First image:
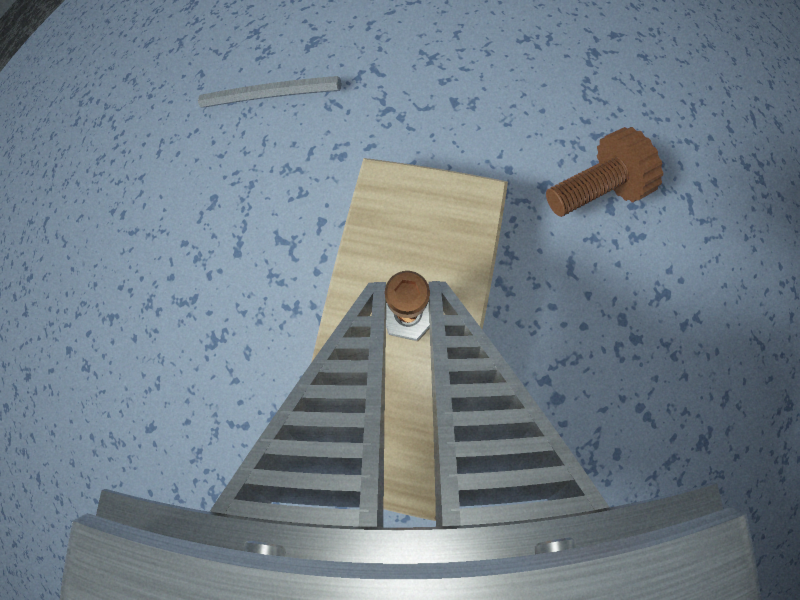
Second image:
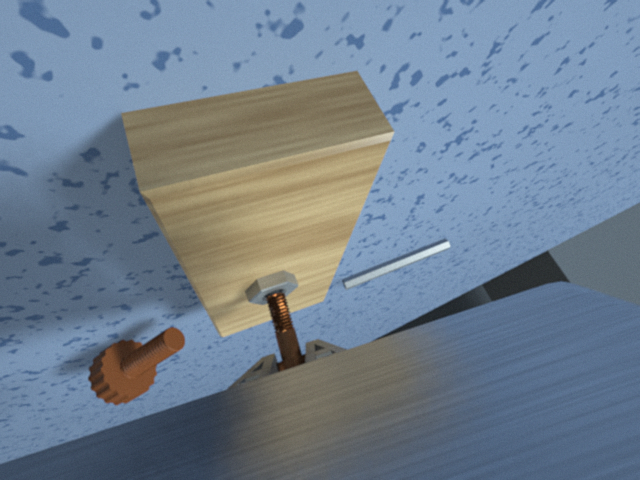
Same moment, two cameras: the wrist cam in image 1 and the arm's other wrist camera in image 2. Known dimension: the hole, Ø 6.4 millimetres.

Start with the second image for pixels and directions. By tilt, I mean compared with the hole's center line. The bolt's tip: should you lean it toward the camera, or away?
away

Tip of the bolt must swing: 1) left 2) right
1

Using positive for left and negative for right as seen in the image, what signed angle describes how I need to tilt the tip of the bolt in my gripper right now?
5°

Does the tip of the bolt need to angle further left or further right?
Further left
